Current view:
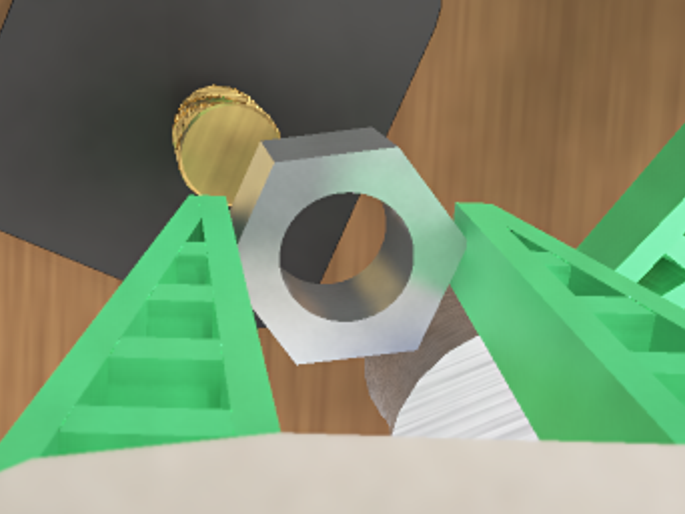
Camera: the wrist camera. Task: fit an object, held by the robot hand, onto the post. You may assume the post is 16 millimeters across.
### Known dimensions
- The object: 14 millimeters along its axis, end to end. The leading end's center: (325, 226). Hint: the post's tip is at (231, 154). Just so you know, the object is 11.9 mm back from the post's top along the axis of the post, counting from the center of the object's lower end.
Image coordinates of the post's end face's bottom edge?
(230, 203)

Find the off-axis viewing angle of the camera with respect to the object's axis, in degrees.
19

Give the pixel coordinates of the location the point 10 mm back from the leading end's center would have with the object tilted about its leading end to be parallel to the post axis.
(340, 245)

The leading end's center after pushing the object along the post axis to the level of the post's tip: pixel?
(310, 207)

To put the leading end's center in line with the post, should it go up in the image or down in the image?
Up

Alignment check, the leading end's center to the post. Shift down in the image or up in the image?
Up

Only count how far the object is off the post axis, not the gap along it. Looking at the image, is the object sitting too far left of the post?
No

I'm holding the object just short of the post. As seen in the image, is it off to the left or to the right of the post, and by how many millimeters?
To the right, 11.7 mm
